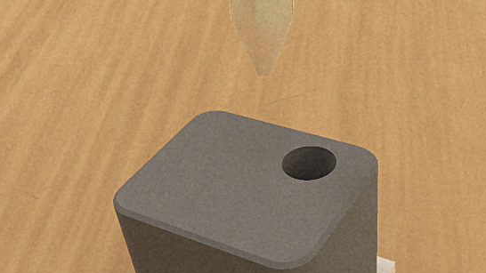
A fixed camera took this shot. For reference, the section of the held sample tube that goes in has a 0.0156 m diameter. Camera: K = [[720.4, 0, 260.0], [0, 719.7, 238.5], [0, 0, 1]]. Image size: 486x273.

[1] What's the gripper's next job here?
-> Tilt the held sample tube's back end 4° left and 13° closer to the camera, pivoting on its tip. Move the held sample tube 10 mm right and 6 mm farther from the camera. Then guide it straight in.
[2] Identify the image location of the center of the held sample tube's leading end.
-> (264, 73)
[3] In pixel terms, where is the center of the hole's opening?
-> (308, 162)
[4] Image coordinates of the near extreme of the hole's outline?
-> (311, 180)
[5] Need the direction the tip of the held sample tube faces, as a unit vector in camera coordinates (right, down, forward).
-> [0.05, 0.86, 0.51]
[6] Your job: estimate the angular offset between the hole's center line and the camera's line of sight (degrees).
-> 52°
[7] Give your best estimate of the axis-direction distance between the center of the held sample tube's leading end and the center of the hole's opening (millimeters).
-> 35 mm
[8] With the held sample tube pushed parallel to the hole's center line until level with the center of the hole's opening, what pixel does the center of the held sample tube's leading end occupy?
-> (276, 178)
